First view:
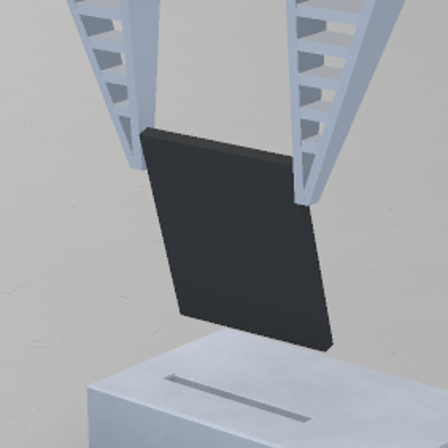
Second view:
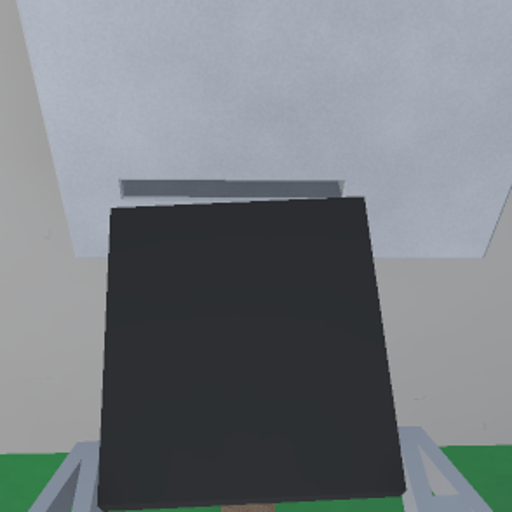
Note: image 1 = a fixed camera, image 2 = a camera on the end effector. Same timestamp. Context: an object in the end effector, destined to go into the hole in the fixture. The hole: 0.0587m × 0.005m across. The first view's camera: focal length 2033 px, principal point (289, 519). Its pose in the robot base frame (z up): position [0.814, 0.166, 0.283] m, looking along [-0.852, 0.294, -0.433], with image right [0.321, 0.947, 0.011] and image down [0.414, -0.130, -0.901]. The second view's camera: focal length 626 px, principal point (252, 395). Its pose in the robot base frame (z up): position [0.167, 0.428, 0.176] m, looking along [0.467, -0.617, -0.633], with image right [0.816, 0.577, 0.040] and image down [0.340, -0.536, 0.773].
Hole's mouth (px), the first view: (237, 397)
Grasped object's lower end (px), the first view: (255, 329)
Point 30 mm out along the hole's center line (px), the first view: (237, 310)
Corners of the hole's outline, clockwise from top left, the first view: (165, 378), (174, 374), (313, 416), (303, 421)
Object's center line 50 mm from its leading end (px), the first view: (228, 198)
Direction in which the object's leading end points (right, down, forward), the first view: [0.15, 0.76, 0.63]
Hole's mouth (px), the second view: (234, 190)
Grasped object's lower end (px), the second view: (237, 208)
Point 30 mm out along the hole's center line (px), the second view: (236, 263)
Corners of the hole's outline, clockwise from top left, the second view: (121, 181), (345, 182), (342, 199), (123, 198)
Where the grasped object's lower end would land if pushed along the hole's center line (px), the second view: (235, 159)
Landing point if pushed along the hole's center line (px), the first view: (255, 389)
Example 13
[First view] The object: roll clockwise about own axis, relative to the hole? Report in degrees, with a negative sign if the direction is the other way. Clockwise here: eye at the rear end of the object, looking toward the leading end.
-3
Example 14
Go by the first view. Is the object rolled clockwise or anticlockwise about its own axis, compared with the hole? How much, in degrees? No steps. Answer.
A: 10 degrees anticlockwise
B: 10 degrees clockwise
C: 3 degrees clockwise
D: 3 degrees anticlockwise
D
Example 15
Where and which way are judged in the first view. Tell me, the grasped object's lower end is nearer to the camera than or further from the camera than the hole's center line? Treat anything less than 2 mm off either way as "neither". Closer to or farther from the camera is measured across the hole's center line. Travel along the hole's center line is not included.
Further
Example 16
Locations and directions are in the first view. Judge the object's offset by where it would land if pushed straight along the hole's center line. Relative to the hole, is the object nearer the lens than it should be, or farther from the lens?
Farther
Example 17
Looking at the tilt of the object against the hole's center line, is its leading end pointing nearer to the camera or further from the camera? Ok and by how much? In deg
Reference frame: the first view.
Further, 14 degrees
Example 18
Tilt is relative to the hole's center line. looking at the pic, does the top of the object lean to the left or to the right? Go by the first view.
left
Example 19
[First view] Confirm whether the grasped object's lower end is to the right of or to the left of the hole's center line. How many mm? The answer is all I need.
Right, 6 mm
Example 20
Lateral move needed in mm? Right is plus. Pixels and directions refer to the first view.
-6 mm
